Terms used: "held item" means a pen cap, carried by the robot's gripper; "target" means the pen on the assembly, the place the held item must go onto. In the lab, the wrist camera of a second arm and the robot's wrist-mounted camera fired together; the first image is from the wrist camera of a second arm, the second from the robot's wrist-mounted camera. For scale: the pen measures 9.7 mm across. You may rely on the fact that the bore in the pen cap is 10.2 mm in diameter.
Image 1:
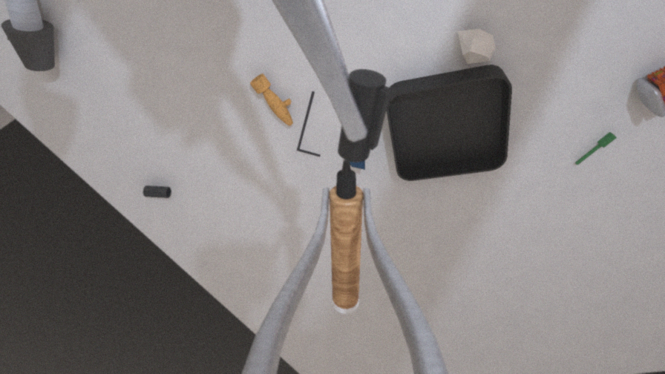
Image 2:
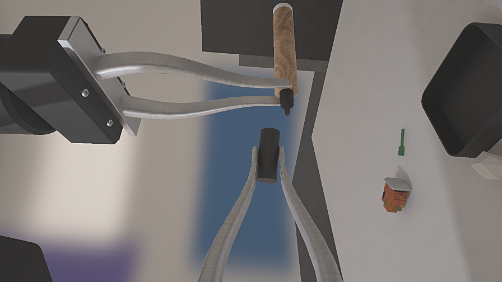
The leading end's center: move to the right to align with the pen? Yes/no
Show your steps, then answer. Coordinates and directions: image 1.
Leading end at [353, 152], pen at [346, 161]
Gap along the axis ≈ 11.9 mm
Pushed straight on, it lands at [352, 176]
Its miss has a component of 6.7 px to the right
Scale that way ≈ 2.32 px/mm
Offset = 6.7 / 2.32 = 2.9 mm
Answer: No
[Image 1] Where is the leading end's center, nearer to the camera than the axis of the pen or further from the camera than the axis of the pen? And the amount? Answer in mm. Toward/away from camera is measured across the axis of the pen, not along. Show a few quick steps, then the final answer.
Image 1: leading end at [353, 152], pen at [346, 161]
Image 2: leading end at [270, 131], pen at [287, 114]
Let g be the gap along the axis, d the offset away from image 1's camera, and s the offset to the right in image 1
s ≈ 2.9 mm
In image 1 it looks 3.4 mm out along the axis: 0.82 g + 0.57 d - 0.01 s = 3.4
In image 2 it looks -11.5 mm across the axis (right is positive): 0.99 d - 0.13 s = -11.5
Solving: g = 12.0 mm, d = -11.2 mm
Answer: Nearer, 11.2 mm
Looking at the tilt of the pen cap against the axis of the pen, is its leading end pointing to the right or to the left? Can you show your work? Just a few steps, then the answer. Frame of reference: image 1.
Leading end at [353, 152]
30 mm back along its center line: [366, 84]
If it were straight, that would be at [354, 80]
The difference has a component of 11.6 px to the right
At about 2.89 px/mm, that's 11.6 / 2.89 = 4.0 mm
Its rear end leans asin(4.0 / 30) = 8° that way, so its leading end points to the left
Answer: Left
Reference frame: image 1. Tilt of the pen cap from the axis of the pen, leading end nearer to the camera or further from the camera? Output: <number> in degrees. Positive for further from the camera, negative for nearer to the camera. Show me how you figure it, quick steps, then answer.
If it were straight, the pen cap would be seen about 57° from end-on
It's seen about 53° from end-on
Its rear end leans 57 - 53 = 4° nearer to the camera, so its leading end points further from the camera
Answer: 4
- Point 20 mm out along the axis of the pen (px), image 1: [346, 121]
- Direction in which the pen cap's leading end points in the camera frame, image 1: [-0.11, 0.73, 0.68]
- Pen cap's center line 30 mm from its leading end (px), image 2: [266, 176]
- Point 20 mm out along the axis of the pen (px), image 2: [288, 140]
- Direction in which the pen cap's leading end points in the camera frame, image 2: [0.10, -0.92, 0.37]
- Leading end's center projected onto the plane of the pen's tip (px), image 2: [270, 116]
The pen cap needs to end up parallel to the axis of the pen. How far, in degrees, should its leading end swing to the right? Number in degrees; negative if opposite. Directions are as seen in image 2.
-5
